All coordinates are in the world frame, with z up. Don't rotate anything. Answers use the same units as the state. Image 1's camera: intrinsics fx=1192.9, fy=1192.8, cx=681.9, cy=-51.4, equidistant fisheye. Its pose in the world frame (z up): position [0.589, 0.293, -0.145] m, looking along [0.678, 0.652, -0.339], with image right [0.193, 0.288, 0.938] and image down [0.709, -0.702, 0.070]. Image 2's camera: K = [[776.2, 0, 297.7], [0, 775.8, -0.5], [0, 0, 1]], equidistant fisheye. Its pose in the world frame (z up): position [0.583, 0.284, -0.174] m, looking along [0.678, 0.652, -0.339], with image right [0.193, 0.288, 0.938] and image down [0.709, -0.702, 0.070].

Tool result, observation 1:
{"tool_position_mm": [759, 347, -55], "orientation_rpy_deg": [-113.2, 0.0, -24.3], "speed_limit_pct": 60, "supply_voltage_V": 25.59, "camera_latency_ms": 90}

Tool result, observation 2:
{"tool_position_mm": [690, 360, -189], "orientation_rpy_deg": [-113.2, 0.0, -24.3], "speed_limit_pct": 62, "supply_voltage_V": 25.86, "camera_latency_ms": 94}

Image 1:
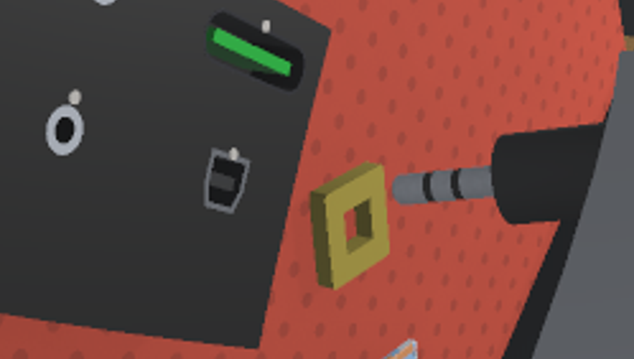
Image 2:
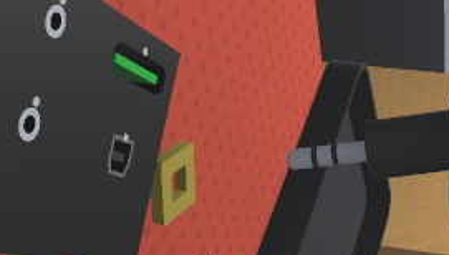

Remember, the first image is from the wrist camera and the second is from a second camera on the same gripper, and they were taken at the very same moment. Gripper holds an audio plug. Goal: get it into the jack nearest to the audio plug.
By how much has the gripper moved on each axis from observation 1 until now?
[-69, 13, -134]
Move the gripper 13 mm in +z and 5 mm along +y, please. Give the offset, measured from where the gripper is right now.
[0, 5, 13]
